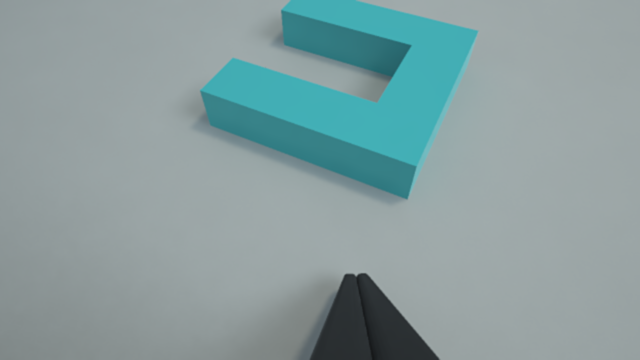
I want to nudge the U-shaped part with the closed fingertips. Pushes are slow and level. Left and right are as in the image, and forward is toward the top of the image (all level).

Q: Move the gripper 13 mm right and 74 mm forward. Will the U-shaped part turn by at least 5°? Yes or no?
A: Yes

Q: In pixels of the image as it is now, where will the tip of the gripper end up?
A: (378, 104)

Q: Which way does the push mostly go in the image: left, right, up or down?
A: up

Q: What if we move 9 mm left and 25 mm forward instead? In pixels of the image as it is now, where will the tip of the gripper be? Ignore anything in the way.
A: (322, 209)

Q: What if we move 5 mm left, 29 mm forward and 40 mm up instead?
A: (340, 105)

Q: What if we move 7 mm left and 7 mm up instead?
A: (330, 274)

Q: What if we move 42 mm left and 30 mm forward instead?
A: (221, 197)
